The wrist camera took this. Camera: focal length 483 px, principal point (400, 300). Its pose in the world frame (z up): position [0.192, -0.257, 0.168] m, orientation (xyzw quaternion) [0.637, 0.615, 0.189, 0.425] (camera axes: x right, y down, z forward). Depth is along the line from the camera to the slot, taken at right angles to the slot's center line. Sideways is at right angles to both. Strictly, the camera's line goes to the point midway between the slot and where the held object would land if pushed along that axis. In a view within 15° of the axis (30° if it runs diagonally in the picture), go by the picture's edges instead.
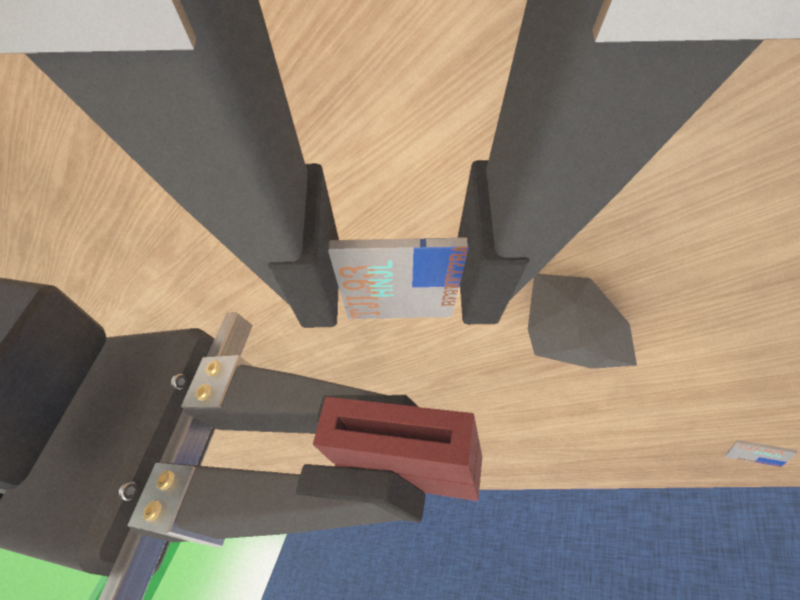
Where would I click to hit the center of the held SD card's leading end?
(399, 314)

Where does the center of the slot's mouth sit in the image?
(391, 429)

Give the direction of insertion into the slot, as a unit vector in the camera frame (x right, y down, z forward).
[0.20, 0.56, 0.81]

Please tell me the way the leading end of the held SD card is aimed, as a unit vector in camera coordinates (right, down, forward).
[0.01, 0.41, 0.91]

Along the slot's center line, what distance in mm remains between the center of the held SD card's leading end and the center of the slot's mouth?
2 mm

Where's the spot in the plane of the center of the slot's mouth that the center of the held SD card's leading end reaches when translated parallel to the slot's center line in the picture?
(401, 319)

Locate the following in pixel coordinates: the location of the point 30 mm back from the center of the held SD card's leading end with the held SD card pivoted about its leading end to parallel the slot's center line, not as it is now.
(367, 226)

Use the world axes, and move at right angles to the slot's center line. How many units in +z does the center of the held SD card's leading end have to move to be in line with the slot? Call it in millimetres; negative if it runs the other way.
26

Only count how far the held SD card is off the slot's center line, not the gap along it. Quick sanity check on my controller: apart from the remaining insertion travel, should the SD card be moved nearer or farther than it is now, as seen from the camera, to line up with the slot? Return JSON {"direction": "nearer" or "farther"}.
{"direction": "nearer"}

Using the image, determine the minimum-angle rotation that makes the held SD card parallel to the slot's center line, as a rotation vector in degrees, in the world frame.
[1, -7, 13]

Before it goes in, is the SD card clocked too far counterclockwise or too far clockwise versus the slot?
counterclockwise

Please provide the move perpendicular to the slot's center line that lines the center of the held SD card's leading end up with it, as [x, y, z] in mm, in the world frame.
[2.2, 5.1, 25.8]

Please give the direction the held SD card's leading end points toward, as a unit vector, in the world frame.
[0.95, -0.23, -0.21]

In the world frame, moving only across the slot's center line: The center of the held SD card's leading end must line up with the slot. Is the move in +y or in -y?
+y

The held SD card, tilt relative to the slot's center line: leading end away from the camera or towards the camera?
Away

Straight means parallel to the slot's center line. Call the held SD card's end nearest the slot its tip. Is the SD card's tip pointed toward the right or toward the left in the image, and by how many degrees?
Toward the left, 5.9°
